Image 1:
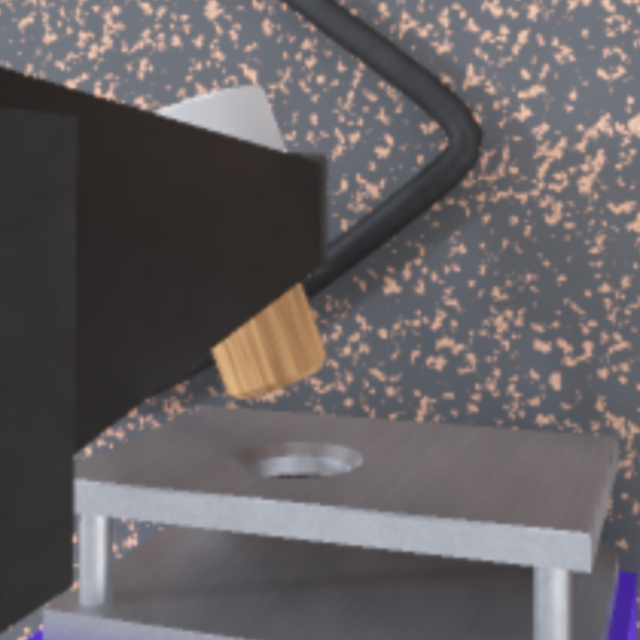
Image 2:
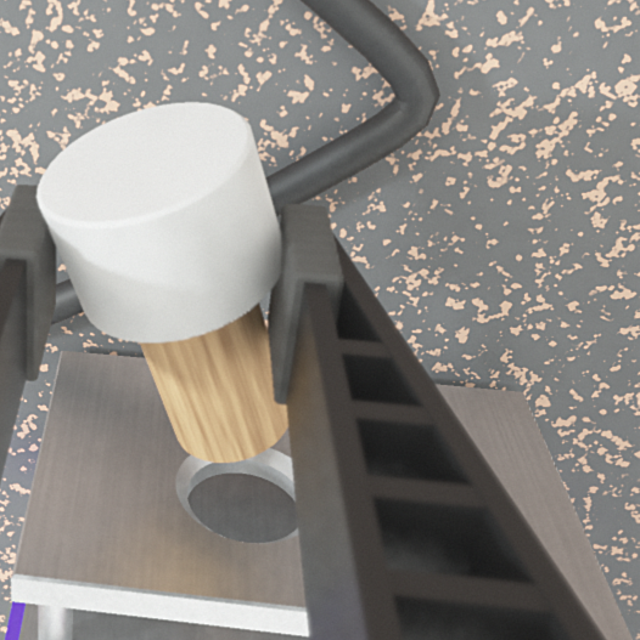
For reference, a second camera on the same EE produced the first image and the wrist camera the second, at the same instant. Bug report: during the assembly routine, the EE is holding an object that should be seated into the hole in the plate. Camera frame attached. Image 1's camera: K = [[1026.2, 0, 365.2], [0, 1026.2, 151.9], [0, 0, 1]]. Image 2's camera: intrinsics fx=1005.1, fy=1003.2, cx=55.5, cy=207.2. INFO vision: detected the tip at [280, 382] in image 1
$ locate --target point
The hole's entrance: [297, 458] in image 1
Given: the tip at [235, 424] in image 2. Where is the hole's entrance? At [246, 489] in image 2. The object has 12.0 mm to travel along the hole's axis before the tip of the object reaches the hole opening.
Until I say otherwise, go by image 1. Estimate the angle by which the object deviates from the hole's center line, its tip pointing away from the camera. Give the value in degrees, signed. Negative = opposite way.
-3
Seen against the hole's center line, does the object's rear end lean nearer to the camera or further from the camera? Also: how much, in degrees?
3° further
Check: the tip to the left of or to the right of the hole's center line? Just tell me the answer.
left
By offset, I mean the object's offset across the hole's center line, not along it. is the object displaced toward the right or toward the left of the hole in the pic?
toward the left
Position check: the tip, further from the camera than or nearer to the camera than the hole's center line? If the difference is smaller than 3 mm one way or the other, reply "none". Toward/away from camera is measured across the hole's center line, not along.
none
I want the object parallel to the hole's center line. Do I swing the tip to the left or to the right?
left
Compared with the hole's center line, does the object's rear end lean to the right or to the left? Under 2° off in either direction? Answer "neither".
left
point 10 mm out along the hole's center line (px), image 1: [297, 395]
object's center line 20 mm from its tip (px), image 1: [238, 265]
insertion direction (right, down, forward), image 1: [0.00, 1.00, -0.03]
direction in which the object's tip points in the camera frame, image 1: [0.35, 0.94, -0.04]
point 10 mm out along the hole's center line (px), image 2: [253, 437]
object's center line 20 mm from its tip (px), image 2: [198, 320]
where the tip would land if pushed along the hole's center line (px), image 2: [227, 487]
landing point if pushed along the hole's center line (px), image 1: [280, 457]
